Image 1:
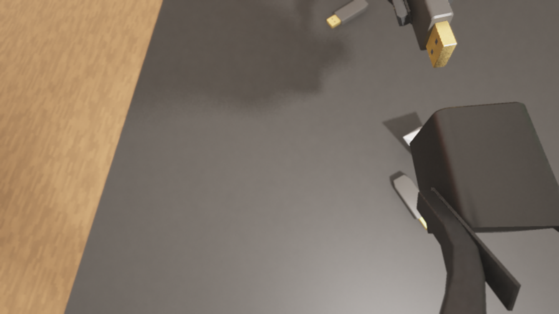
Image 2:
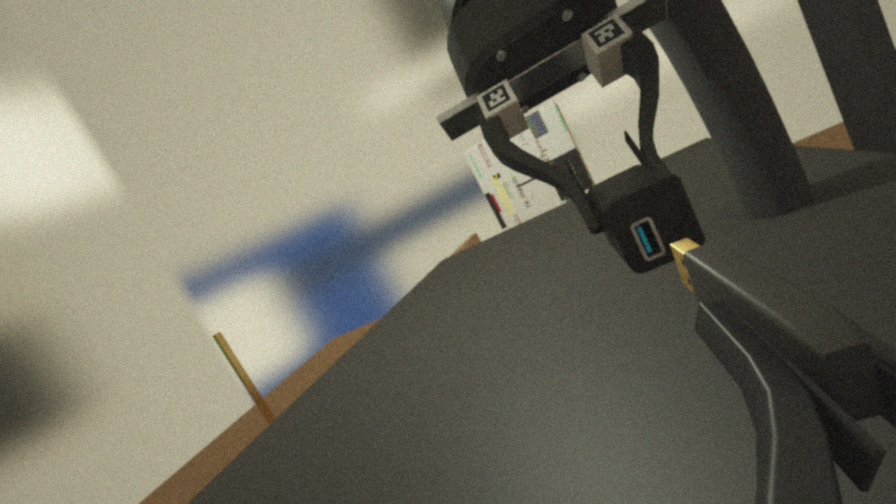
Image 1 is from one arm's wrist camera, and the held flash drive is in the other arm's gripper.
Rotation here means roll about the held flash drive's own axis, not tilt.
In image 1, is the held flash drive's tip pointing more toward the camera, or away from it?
Toward
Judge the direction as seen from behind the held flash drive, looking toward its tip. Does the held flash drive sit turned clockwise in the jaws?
No
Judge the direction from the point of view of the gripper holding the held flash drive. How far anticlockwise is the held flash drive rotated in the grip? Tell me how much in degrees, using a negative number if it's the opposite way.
+20
